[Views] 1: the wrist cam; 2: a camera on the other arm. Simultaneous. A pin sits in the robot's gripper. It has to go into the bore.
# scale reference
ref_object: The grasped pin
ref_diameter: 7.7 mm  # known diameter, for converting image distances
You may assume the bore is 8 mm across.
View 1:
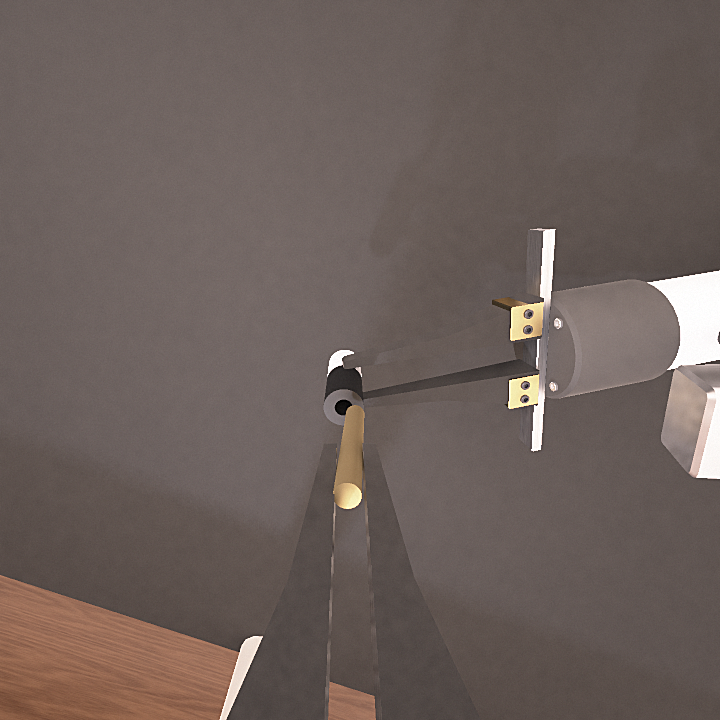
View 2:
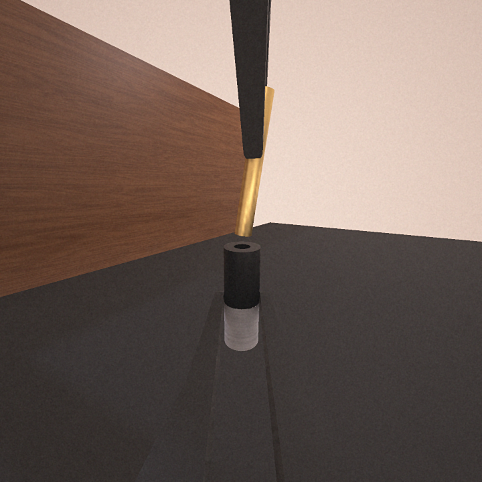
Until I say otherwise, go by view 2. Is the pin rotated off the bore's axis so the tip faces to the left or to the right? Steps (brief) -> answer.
Tip at (243, 234)
30 mm back along its center line: (253, 165)
If it were straight, that would be at (243, 164)
The difference has a component of 9.8 px to the right
At about 2.38 px/mm, that's 9.8 / 2.38 = 4.1 mm
Its back end leans asin(4.1 / 30) = 8° that way, so its tip points to the left
=> left
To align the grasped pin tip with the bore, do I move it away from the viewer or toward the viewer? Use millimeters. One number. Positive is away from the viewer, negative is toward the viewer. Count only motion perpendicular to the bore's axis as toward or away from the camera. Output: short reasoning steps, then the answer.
View 2: tip at (243, 234), bore at (242, 246)
View 1: tip at (355, 413), bore at (343, 407)
Let g be the gap along the axis, d the offset away from view 2's camera, and s the offset to the right in view 2
s ≈ 0.3 mm
In view 2 it looks 5.4 mm out along the axis: 0.96 g + 0.29 d = 5.4
In view 1 it looks 4.8 mm across the axis (right is positive): -0.99 d - 0.14 s = 4.8
Solving: g = 7.1 mm, d = -4.9 mm
=> 4.9
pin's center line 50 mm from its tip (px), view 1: (348, 477)
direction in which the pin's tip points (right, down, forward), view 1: [0.03, -0.22, 0.97]
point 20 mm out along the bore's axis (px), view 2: (242, 204)
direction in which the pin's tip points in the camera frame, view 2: [-0.14, 0.96, 0.23]
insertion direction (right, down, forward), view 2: [-0.01, 0.96, 0.27]
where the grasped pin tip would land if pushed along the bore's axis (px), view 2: (242, 249)
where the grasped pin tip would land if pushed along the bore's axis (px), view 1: (354, 405)
